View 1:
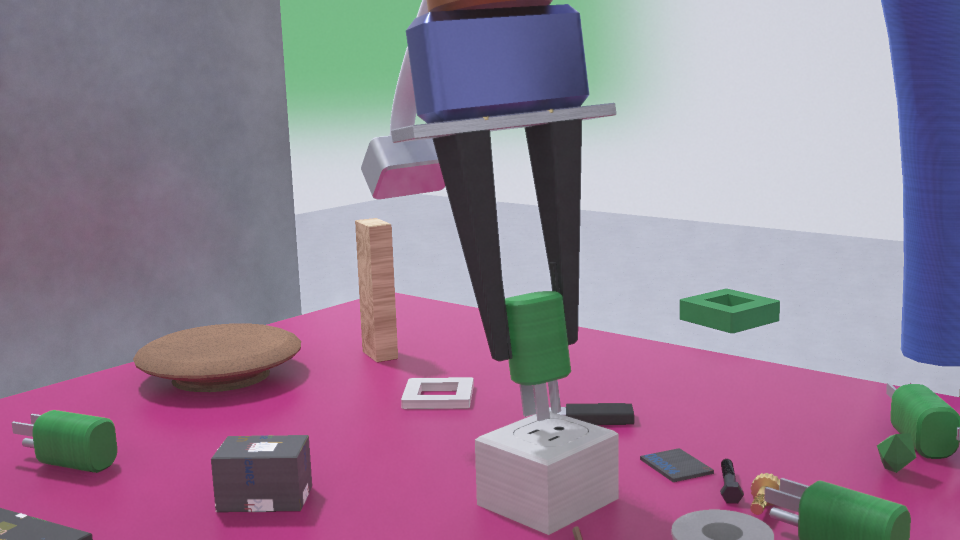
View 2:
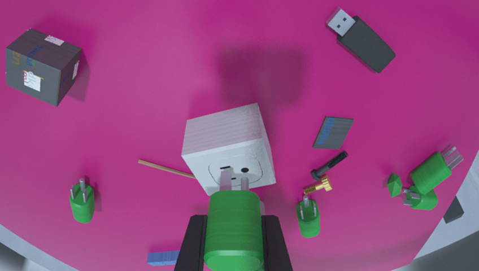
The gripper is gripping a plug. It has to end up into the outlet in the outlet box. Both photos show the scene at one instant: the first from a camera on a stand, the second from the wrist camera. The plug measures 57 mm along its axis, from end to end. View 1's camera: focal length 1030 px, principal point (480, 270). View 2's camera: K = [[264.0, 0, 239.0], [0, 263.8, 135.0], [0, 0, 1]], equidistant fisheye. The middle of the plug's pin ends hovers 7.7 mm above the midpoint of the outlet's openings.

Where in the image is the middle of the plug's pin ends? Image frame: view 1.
(546, 415)

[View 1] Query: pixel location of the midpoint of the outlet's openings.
(550, 431)

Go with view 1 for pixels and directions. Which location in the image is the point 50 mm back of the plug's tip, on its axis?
(532, 311)

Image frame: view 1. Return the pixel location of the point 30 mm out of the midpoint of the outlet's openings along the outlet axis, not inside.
(549, 371)

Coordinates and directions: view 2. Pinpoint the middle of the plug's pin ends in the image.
(235, 179)

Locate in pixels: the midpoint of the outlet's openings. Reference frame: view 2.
(235, 171)

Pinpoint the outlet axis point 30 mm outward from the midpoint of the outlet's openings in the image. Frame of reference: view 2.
(237, 213)

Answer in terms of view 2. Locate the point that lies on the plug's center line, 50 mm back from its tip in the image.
(233, 251)

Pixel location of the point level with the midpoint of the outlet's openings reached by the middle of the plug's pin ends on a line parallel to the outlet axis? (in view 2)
(234, 169)

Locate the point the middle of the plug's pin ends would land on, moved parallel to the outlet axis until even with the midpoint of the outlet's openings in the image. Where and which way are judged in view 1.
(546, 430)

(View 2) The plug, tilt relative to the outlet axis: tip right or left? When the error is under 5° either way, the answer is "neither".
neither

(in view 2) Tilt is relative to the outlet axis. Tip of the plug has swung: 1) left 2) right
2

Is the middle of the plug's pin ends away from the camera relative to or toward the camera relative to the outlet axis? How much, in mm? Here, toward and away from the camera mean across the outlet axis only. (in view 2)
toward, 2.8 mm

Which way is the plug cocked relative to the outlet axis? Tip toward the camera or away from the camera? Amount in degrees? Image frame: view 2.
away, 8°

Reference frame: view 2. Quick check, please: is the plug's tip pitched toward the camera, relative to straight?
No

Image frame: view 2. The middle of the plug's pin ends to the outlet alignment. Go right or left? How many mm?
right, 0.7 mm

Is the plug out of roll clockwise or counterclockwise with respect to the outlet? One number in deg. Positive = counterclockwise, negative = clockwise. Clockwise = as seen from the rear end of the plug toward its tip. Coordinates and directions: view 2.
-16

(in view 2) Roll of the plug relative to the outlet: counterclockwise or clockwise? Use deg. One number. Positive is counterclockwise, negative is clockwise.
-16

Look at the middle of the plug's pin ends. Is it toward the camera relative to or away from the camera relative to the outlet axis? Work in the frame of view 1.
away
